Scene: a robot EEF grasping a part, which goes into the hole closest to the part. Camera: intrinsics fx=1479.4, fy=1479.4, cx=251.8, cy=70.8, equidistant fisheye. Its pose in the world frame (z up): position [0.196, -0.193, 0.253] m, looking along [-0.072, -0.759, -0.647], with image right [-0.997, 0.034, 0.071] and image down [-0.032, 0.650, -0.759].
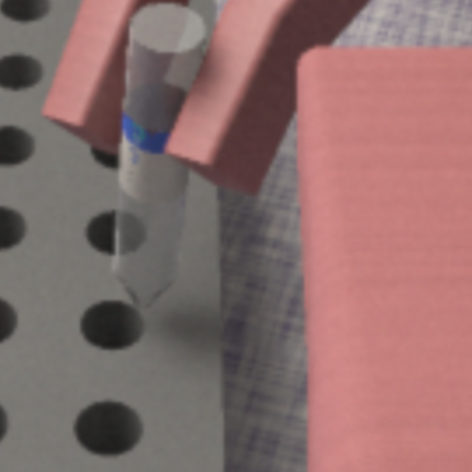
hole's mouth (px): (112, 325)
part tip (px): (142, 303)
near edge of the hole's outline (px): (111, 350)
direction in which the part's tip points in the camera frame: [-0.11, 0.74, 0.66]
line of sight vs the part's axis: 39.1 deg
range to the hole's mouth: 28.6 cm
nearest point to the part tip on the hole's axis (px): (112, 309)
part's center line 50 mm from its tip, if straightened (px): (148, 109)
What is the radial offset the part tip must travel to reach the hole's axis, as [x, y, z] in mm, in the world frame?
[5.7, 1.8, 0.0]
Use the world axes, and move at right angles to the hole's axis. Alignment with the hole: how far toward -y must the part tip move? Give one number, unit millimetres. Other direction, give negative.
-1.8
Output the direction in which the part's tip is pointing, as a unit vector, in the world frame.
[0.04, -0.02, -1.00]
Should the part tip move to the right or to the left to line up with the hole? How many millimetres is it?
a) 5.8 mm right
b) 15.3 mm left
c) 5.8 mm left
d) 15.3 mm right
c
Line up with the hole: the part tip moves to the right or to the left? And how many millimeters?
left, 5.8 mm
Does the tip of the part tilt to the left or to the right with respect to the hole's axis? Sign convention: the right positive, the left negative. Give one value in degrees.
-2.1
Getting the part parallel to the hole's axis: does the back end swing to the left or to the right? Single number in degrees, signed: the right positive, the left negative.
-2.1
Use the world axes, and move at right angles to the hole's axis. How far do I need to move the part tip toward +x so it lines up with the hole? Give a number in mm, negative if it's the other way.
5.7
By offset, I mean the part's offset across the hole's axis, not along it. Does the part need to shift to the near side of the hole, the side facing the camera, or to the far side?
near
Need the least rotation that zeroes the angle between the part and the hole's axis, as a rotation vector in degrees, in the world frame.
[1, 2, 0]
